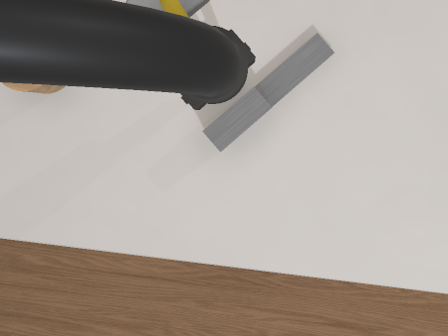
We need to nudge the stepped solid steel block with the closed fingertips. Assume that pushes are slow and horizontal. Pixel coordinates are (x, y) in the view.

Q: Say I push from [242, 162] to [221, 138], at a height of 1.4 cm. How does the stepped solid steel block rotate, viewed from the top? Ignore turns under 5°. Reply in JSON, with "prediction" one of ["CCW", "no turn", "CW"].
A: {"prediction": "CW"}
